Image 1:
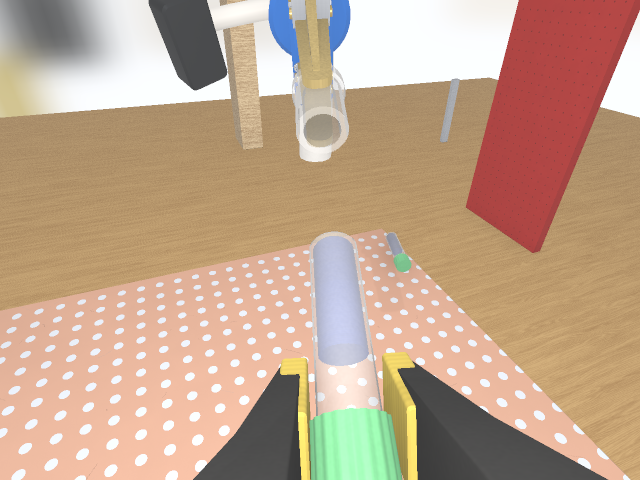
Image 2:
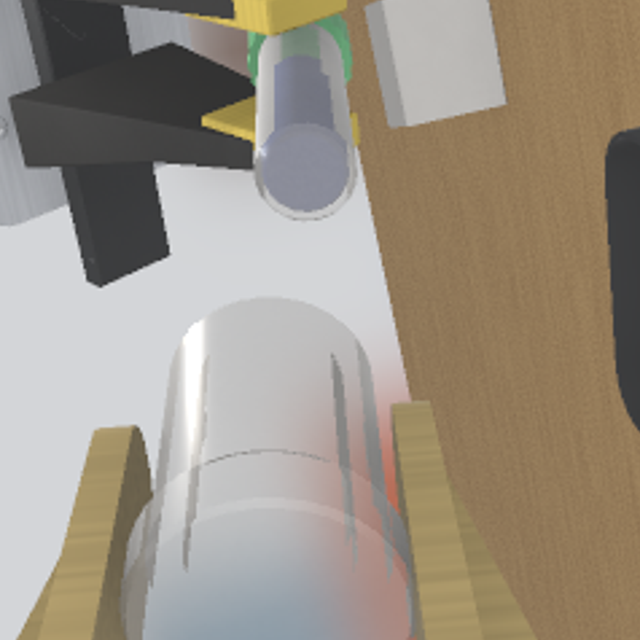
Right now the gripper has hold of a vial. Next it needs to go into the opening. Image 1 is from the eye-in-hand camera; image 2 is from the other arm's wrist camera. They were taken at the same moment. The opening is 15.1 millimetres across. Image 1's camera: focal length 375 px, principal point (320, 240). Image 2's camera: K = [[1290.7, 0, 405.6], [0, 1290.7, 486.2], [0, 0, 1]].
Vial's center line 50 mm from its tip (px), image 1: (349, 418)
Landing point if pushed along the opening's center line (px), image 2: (316, 383)
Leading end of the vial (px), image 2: (305, 175)

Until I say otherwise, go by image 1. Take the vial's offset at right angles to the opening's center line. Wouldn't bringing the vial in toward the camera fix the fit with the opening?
Yes

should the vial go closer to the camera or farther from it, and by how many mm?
closer to the camera, 4.7 mm
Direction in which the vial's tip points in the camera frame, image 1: [-0.05, -0.74, 0.67]

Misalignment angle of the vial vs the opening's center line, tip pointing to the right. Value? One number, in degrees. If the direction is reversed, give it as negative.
0

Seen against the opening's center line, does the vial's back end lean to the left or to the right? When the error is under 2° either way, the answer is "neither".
neither
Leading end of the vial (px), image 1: (332, 246)
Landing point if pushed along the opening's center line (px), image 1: (322, 141)
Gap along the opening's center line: 57.0 mm
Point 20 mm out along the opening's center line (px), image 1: (325, 161)
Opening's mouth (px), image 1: (322, 131)
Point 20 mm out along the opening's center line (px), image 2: (271, 300)
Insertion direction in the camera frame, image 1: [-0.05, -0.74, 0.67]
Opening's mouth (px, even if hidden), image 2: (271, 388)
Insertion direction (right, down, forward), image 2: [0.08, 0.58, -0.81]

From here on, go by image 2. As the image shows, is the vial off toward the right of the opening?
Yes

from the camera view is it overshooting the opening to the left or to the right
to the right
